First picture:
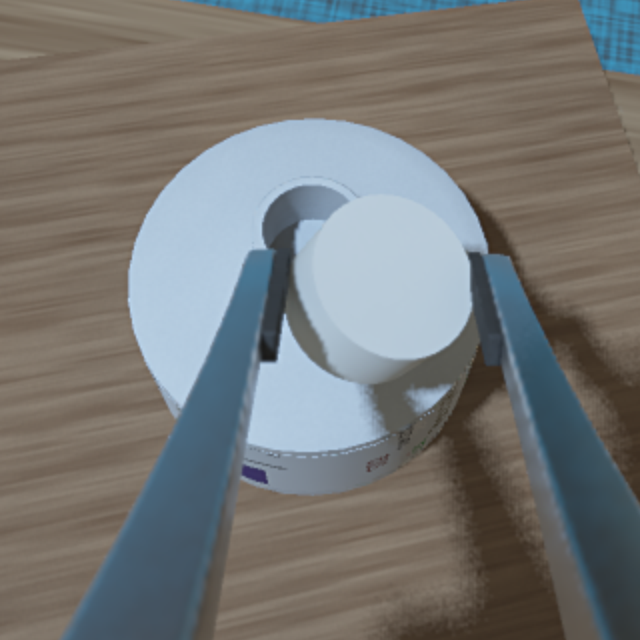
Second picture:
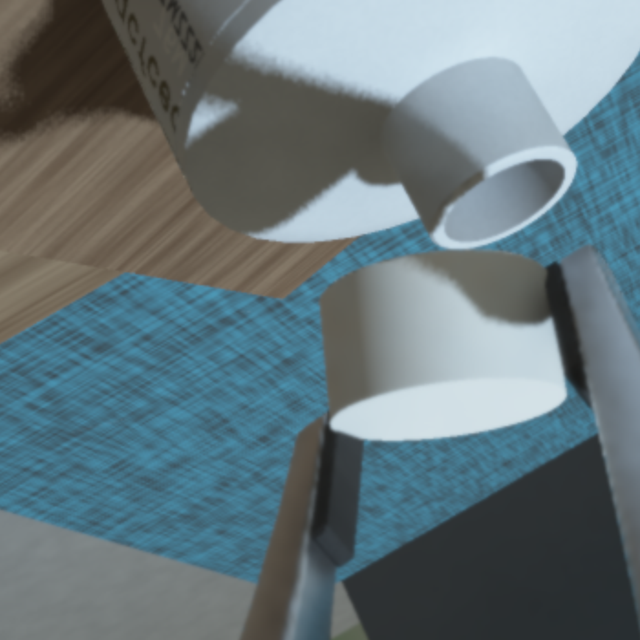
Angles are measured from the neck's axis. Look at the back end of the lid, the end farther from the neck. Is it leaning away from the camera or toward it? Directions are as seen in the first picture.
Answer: Toward it
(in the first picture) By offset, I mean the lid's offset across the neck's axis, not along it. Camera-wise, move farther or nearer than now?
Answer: Farther
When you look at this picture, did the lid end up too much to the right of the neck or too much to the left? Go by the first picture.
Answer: right
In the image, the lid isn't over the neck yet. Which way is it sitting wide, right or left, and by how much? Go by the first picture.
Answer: Right, 8 mm
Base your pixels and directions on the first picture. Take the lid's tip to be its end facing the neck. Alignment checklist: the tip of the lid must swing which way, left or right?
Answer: right
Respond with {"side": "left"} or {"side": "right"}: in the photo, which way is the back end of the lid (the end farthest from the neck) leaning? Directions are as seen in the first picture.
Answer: {"side": "right"}
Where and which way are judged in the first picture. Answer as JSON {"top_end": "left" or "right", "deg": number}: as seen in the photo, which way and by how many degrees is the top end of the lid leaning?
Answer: {"top_end": "right", "deg": 20}
